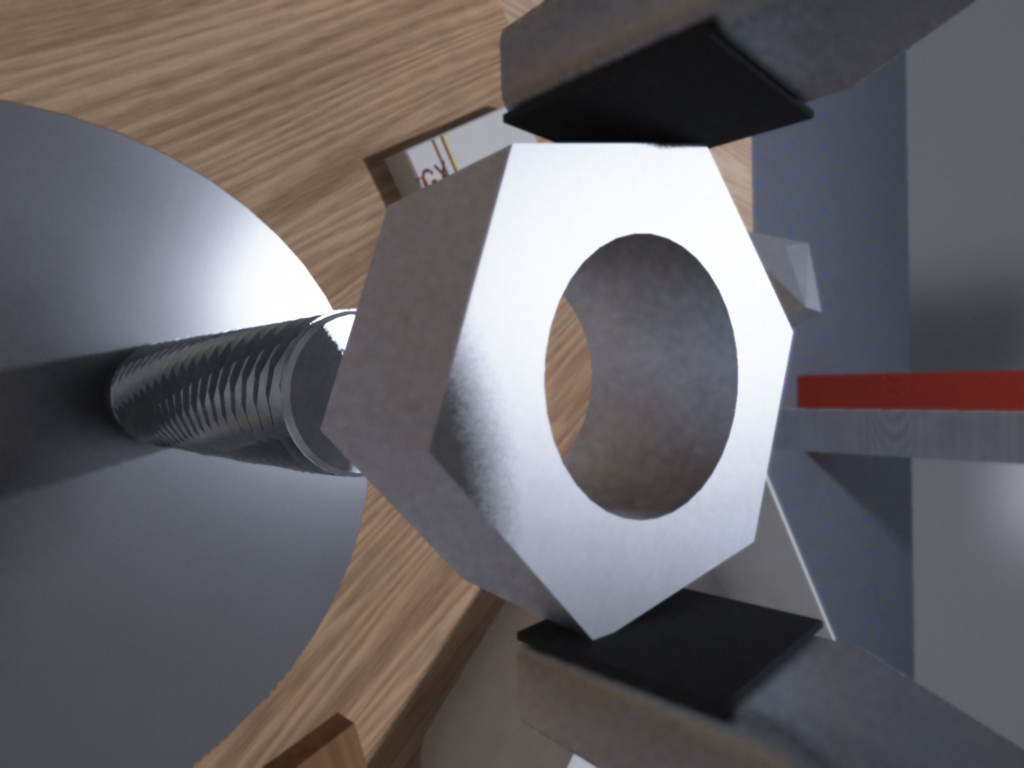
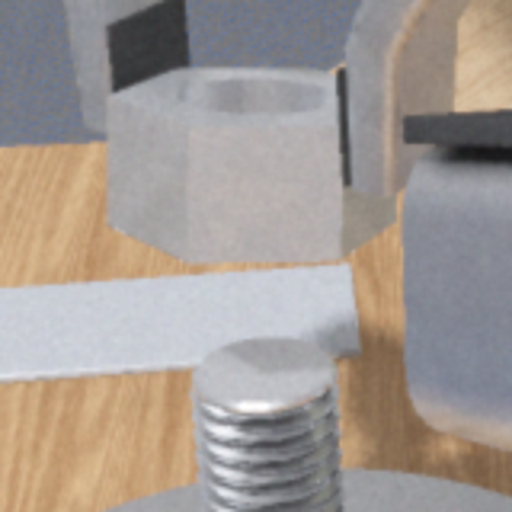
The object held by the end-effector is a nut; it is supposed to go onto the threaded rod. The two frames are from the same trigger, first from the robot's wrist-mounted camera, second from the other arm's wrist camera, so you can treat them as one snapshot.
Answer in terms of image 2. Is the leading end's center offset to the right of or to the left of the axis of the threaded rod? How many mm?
right, 0.1 mm
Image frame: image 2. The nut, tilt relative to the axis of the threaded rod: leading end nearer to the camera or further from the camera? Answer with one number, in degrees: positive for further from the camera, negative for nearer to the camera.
-8
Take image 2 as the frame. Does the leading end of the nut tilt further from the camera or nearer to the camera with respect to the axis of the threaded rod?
nearer
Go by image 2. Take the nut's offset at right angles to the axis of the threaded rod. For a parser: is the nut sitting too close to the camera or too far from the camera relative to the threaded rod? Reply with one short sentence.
It is too close to the camera.
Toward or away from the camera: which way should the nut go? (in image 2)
Away from the camera
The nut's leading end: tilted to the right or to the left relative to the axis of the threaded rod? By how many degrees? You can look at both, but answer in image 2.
left, 5°
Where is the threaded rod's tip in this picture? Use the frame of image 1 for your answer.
(365, 393)
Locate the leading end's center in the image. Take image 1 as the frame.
(512, 376)
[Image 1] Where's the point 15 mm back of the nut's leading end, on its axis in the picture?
(608, 377)
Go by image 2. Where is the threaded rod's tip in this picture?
(263, 369)
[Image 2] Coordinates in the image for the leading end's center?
(253, 225)
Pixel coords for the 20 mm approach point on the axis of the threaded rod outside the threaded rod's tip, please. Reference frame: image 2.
(255, 255)
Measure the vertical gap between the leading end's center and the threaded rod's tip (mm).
26.4 mm
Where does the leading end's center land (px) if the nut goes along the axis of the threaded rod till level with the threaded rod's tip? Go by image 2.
(264, 377)
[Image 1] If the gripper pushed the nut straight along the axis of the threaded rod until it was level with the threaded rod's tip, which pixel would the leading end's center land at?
(376, 380)
